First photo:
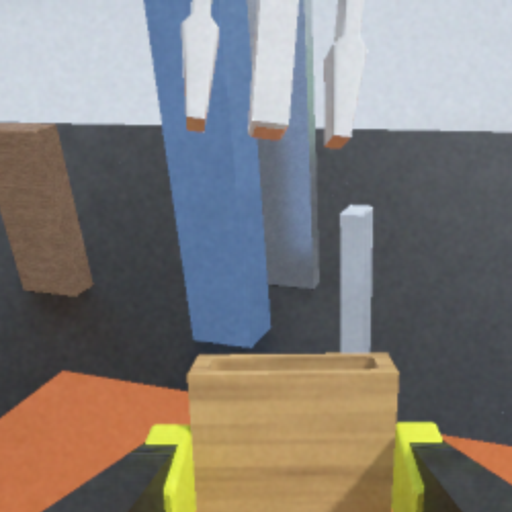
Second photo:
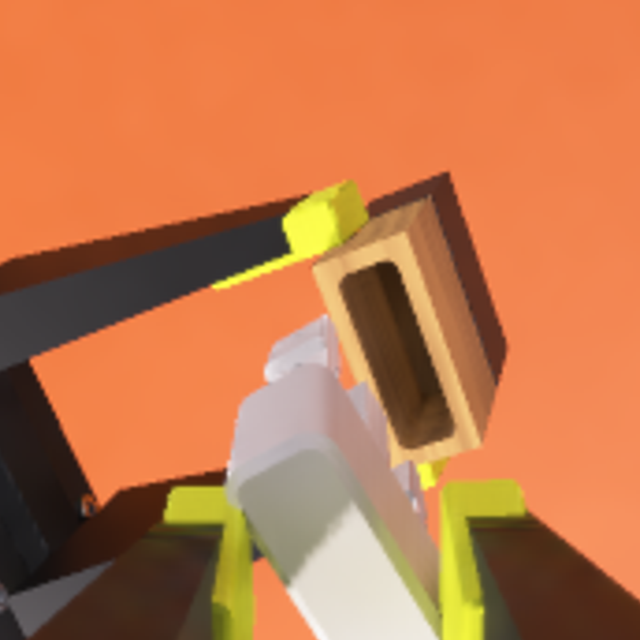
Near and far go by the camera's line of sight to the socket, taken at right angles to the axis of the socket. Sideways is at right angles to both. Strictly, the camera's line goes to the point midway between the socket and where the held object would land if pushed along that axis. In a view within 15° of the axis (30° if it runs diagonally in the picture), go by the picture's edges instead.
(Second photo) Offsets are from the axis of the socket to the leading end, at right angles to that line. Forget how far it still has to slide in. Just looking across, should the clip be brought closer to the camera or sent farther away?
farther away

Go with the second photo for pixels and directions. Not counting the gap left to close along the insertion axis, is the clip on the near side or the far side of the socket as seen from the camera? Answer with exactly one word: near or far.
near

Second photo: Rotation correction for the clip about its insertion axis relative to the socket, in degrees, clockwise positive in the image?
+8

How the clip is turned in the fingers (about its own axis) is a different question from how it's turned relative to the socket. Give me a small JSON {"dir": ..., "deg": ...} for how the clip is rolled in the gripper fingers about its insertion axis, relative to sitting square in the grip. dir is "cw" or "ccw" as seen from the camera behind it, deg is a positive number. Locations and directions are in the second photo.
{"dir": "ccw", "deg": 28}

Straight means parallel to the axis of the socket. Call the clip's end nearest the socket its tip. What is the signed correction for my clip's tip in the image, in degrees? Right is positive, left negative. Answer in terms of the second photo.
11°

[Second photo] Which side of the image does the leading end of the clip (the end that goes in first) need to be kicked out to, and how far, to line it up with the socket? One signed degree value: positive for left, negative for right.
-11°

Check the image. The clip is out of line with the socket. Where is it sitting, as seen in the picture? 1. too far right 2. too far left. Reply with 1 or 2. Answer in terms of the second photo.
2
